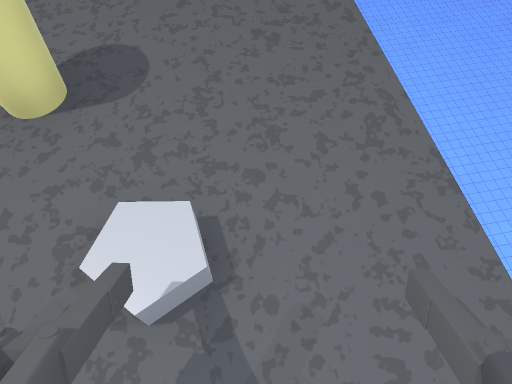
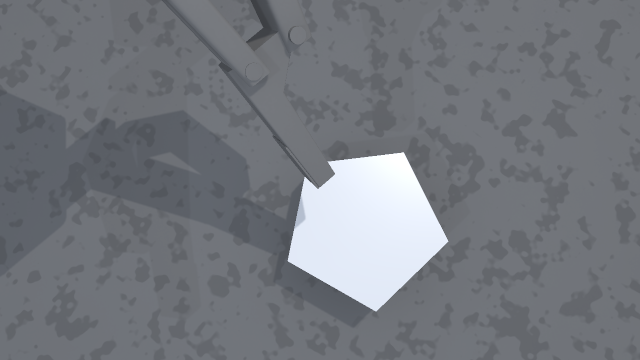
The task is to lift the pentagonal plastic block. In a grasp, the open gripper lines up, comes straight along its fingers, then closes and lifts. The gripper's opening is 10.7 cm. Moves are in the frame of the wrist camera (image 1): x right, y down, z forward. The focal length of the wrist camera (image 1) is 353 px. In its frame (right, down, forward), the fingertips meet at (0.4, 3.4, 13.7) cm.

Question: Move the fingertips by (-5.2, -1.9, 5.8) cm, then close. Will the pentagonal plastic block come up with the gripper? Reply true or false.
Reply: true
